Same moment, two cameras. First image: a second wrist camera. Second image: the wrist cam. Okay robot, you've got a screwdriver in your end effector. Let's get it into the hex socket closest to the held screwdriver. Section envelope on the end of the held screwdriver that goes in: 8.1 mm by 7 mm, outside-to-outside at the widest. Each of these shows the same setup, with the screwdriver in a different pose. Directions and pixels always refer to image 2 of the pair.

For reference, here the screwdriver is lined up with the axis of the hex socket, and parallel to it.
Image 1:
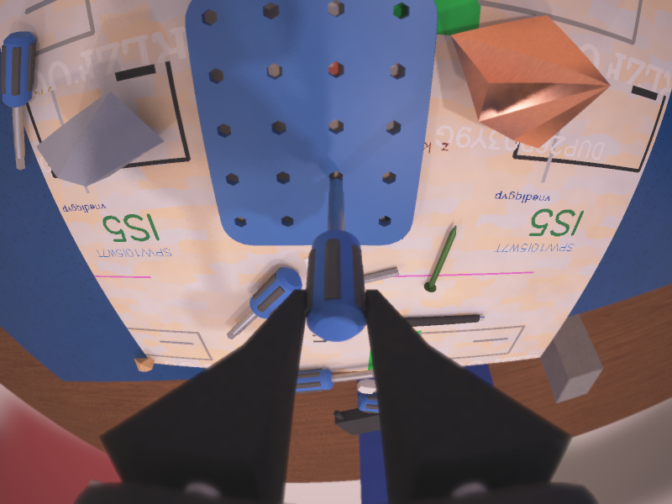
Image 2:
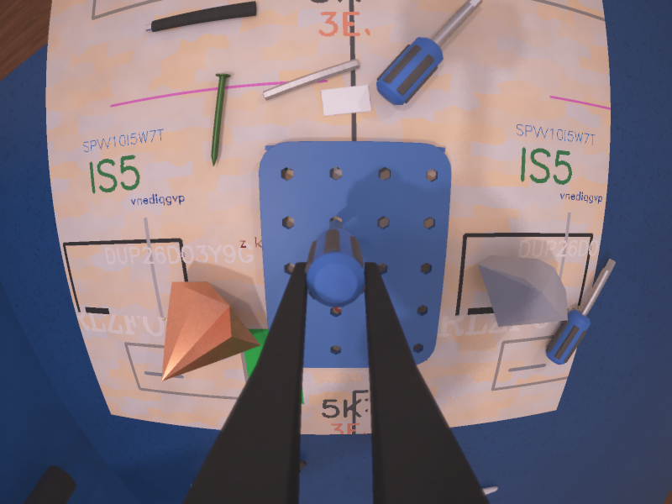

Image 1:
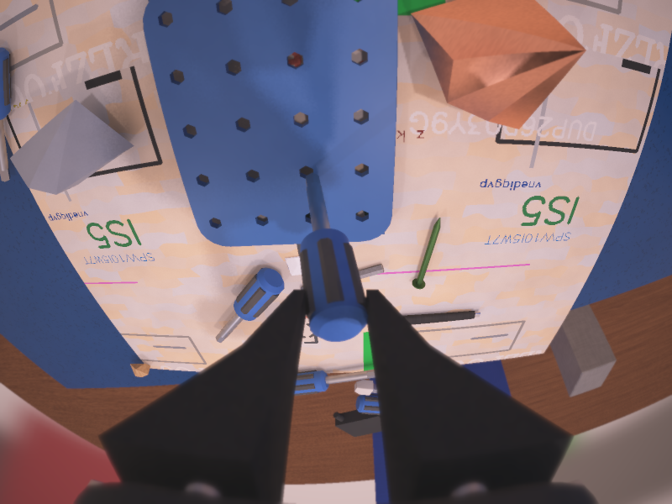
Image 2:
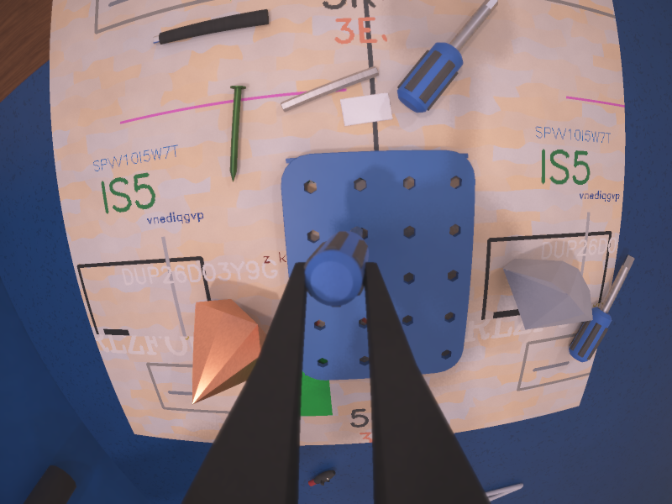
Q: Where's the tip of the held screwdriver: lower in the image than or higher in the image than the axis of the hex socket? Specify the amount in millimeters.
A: Higher, 2.0 mm

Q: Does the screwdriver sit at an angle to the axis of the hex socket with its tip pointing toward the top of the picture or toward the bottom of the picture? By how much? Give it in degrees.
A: Down, 3°

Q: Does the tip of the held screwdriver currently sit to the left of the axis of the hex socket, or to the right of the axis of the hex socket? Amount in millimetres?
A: Left, 3.2 mm
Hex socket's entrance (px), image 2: [361, 234]
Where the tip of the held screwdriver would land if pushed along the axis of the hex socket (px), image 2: [356, 231]
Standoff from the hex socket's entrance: 3.0 mm

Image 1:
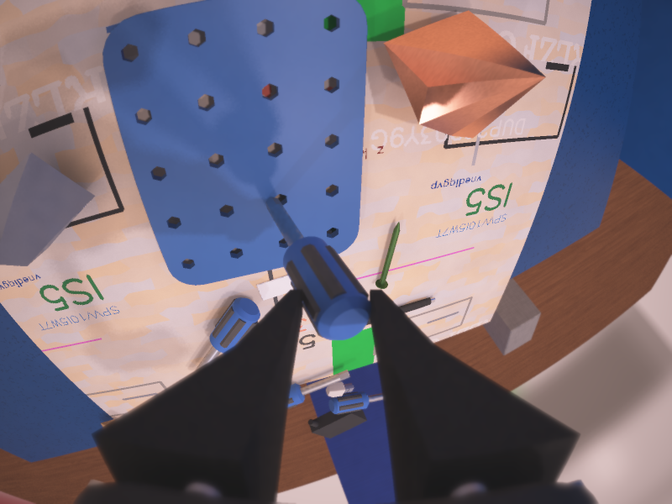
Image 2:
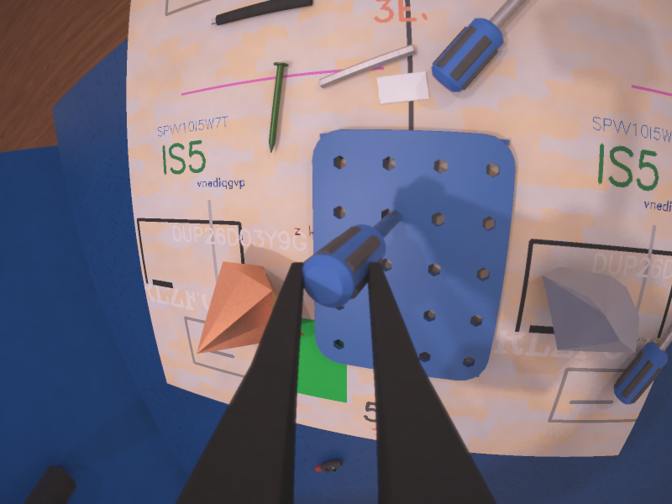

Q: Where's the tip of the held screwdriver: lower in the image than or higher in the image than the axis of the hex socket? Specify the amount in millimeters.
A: 0.0 mm

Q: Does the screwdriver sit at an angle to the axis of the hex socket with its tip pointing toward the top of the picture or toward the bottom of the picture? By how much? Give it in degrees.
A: Up, 5°

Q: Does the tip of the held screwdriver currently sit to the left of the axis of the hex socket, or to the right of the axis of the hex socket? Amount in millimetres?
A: Right, 4.8 mm
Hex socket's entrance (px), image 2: [387, 215]
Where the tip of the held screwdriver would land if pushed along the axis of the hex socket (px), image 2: [395, 216]
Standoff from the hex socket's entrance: 0.9 mm

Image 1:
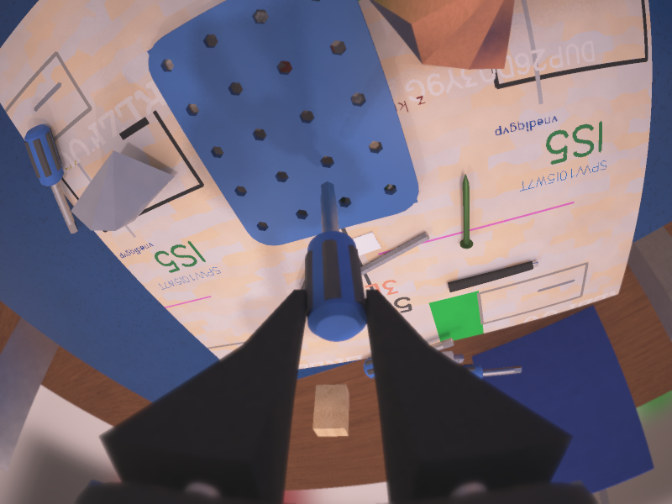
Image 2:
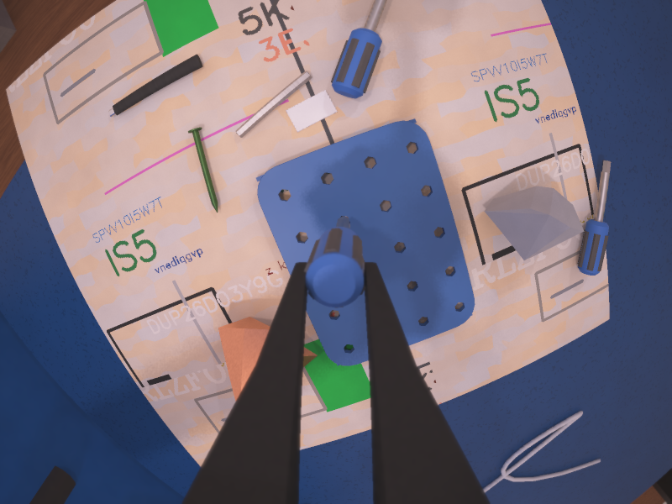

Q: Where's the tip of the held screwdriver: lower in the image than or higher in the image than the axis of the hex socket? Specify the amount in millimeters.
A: Higher, 4.1 mm

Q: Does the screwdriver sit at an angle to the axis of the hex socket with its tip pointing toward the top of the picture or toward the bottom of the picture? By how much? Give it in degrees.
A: Up, 2°

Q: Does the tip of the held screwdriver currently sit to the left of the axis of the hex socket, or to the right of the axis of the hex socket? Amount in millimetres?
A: Left, 1.4 mm
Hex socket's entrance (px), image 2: [343, 221]
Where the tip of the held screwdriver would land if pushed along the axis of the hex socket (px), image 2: [341, 215]
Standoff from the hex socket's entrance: 21.8 mm

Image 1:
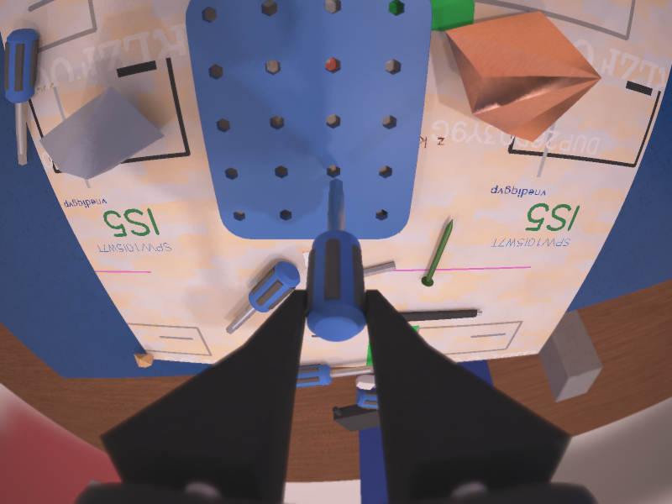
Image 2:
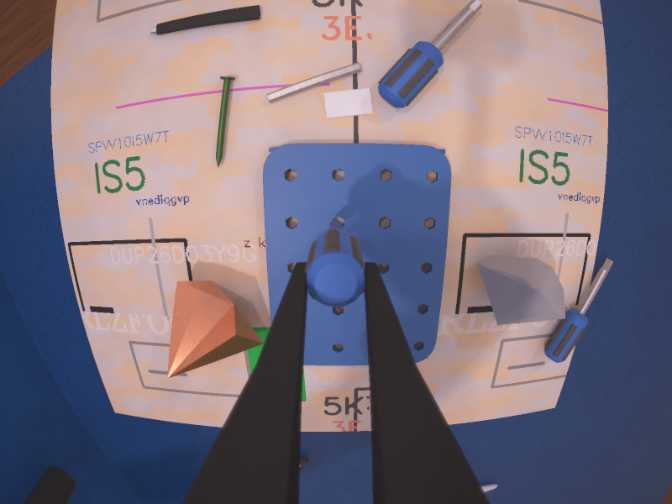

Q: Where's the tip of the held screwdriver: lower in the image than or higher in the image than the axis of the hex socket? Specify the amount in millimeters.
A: Higher, 1.2 mm

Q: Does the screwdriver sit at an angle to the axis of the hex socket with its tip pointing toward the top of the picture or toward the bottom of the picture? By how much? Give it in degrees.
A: 0°

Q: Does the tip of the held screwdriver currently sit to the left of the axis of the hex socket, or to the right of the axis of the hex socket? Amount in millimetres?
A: Left, 1.6 mm
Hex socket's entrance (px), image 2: [338, 222]
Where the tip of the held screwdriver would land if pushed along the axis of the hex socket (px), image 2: [335, 220]
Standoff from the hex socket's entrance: 12.2 mm
